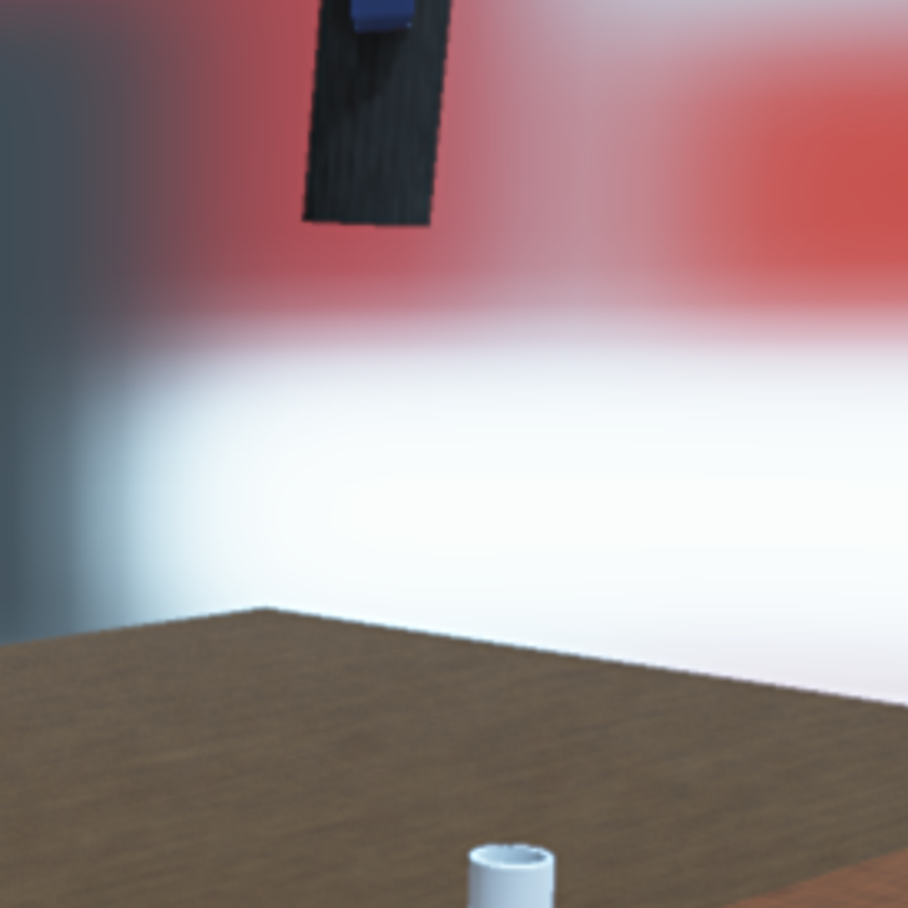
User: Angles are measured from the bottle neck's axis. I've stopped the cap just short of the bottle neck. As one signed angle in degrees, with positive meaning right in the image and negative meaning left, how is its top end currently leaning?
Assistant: 4°

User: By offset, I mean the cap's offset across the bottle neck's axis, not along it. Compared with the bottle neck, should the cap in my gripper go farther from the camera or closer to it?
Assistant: It should go closer to the camera.

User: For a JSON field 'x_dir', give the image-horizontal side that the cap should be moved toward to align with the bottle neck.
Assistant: right
